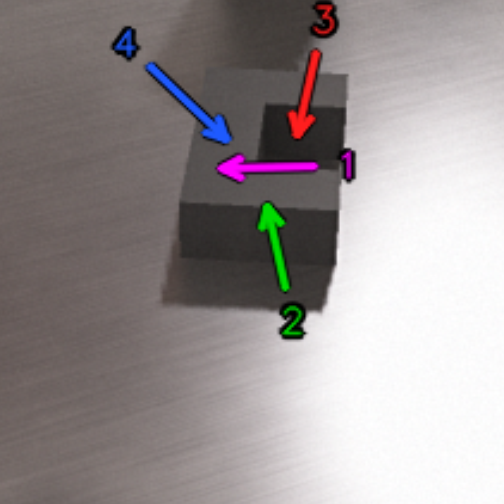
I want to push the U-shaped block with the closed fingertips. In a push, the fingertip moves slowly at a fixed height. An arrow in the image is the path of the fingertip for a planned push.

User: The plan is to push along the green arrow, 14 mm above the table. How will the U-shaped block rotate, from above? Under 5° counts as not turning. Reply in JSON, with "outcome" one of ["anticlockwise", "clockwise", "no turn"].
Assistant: {"outcome": "no turn"}

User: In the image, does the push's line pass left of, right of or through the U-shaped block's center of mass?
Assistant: Through it

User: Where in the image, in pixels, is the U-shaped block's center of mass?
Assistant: [256, 160]

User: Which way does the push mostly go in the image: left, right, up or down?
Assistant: up
